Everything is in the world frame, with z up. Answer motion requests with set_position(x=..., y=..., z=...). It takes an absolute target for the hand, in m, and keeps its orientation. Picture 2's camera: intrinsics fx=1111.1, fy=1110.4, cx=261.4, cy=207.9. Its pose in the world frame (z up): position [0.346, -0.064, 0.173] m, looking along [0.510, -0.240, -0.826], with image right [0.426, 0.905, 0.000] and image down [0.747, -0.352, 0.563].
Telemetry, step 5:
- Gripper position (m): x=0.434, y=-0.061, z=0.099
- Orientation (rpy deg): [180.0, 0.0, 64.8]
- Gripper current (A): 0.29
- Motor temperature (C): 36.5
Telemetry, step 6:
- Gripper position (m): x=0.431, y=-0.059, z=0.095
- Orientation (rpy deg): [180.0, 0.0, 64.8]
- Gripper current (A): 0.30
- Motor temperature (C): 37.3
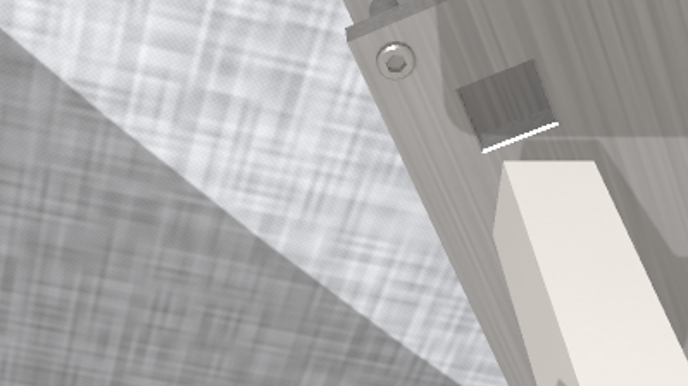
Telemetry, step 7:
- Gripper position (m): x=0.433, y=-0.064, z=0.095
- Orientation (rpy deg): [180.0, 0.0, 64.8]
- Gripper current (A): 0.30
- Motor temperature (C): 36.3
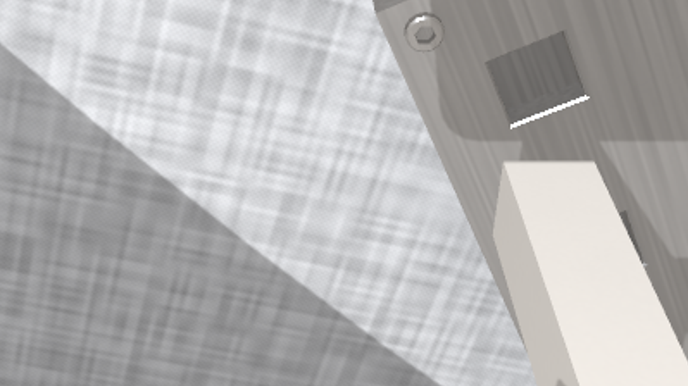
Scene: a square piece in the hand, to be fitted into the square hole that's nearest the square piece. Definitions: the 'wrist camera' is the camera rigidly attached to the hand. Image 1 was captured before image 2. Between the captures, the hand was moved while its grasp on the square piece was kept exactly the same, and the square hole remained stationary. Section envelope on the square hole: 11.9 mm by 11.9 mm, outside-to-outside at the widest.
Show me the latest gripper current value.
0.30 A
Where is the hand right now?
x=0.433, y=-0.064, z=0.095
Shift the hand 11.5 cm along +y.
set_position(x=0.433, y=0.051, z=0.095)
